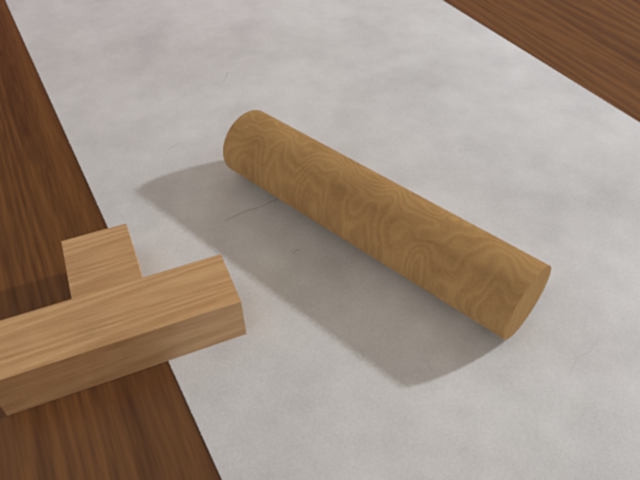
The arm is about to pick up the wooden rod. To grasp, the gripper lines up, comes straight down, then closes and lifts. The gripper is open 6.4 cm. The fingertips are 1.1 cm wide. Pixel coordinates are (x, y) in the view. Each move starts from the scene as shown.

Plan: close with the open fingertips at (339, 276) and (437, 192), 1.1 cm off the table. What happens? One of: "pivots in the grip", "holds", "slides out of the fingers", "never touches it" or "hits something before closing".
holds

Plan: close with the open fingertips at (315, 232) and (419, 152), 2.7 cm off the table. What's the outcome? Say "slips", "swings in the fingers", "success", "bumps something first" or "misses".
slips

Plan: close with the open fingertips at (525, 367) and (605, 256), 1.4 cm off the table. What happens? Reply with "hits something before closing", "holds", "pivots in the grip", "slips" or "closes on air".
closes on air

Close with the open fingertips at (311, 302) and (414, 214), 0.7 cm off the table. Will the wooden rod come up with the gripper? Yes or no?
Yes

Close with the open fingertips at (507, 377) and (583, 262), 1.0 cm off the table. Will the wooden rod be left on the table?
Yes.

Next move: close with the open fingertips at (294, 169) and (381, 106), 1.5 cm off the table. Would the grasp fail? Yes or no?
Yes

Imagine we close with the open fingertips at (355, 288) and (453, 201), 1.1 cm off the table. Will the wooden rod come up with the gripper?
Yes

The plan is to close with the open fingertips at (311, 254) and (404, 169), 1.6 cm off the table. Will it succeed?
Yes.

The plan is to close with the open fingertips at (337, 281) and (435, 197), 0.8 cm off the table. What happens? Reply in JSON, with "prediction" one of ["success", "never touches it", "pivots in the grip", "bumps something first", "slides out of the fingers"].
{"prediction": "success"}

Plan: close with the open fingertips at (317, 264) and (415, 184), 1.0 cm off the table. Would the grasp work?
Yes
